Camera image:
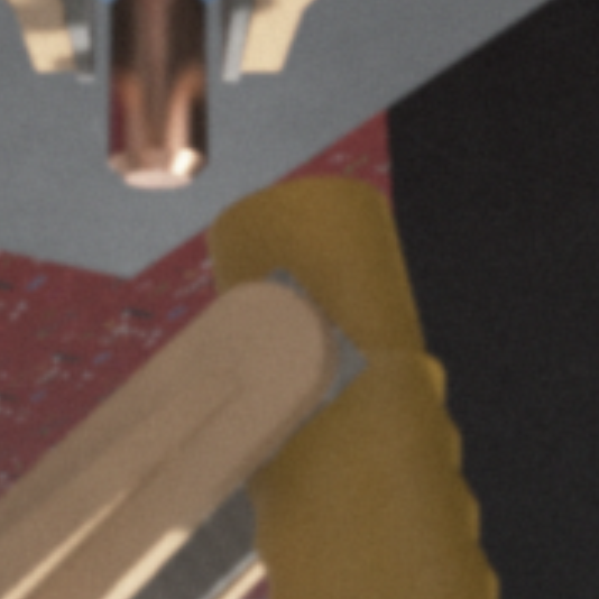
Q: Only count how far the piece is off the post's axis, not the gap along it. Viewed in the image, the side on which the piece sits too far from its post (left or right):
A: Right
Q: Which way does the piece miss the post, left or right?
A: right
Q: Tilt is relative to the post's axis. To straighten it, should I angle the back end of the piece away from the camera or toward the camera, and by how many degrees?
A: Away from the camera, 14 degrees
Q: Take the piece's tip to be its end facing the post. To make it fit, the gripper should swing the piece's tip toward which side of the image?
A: Right
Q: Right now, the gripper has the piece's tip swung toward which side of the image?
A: Left
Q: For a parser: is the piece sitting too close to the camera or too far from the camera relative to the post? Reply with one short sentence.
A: It is too close to the camera.
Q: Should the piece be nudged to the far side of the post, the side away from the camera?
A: Yes
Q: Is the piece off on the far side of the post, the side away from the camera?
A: No
